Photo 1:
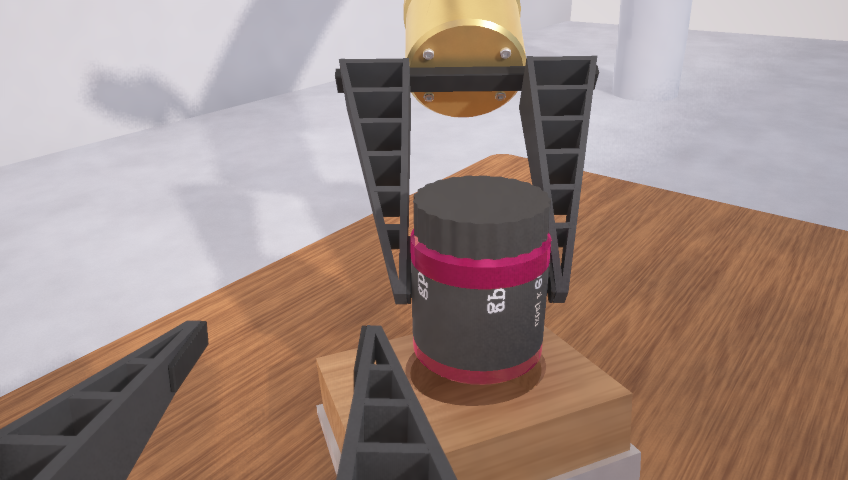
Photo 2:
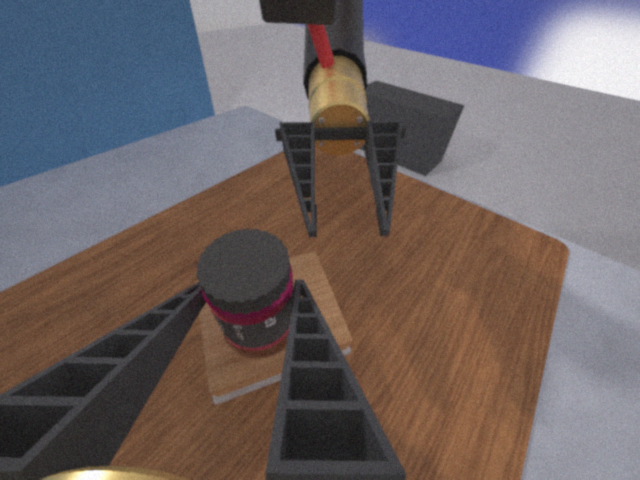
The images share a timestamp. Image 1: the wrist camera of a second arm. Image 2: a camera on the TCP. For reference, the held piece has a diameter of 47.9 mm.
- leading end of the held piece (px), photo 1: [476, 347]
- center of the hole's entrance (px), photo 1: [474, 364]
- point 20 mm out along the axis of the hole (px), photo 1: [472, 316]
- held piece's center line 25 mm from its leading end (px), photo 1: [478, 289]
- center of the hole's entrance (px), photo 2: [261, 317]
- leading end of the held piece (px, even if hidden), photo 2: [259, 315]
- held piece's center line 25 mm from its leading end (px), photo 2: [253, 296]
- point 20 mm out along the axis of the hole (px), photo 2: [259, 307]
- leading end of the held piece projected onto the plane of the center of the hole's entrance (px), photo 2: [259, 318]
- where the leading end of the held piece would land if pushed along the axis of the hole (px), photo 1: [477, 363]
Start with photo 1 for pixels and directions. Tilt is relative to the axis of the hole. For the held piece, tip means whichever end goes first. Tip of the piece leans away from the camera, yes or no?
Yes
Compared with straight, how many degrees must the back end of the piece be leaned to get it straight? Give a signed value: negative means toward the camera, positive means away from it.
+6°
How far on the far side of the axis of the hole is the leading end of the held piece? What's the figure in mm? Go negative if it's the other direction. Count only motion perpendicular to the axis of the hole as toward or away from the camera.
0.7
